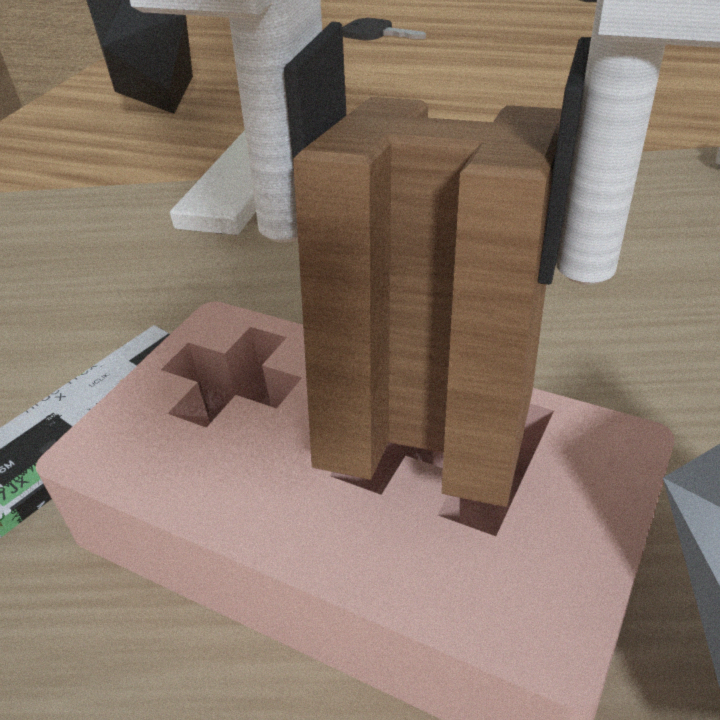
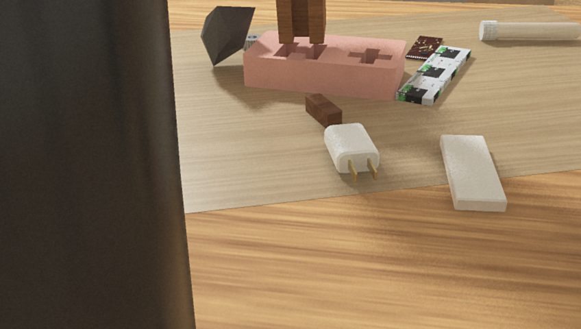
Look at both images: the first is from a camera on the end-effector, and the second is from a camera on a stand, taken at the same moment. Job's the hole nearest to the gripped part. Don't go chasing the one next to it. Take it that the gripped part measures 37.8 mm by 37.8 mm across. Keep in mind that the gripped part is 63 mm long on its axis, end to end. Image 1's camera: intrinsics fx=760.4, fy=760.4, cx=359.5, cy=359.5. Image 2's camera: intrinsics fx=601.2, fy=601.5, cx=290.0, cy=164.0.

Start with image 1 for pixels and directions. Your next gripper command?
Tilt the gripped part's tail end 3° left and 10° towards the camera, pivoting on its leading end. Turn it 11° clockwise, as seen from its tail end. Shift the gripped part 3.4 mm right and 8.0 mm away from the camera. Then guide it straight in.

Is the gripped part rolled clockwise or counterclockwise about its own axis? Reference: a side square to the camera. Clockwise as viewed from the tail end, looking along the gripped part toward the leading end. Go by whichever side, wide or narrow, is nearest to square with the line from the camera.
Clockwise
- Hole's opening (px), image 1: [444, 442]
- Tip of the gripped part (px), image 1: [428, 432]
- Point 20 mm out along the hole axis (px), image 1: [443, 377]
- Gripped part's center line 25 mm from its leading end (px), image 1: [433, 327]
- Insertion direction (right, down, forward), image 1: [0.08, 0.75, 0.66]
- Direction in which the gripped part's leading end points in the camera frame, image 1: [0.01, 0.85, 0.53]
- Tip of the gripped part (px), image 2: [303, 33]
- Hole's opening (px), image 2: [300, 50]
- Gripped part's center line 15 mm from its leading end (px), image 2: [302, 17]
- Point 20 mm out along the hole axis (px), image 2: [300, 27]
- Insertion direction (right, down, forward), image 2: [0.02, 0.86, 0.50]
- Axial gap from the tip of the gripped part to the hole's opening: 11.9 mm
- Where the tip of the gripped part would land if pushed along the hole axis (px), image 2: [303, 46]
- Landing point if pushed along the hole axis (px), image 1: [430, 469]

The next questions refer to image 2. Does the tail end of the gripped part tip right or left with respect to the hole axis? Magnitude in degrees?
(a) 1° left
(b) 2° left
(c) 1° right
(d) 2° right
b

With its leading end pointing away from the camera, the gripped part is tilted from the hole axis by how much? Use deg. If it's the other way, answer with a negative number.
10

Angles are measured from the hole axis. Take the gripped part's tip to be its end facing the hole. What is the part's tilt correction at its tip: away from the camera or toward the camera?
The tip needs 10° toward the camera.
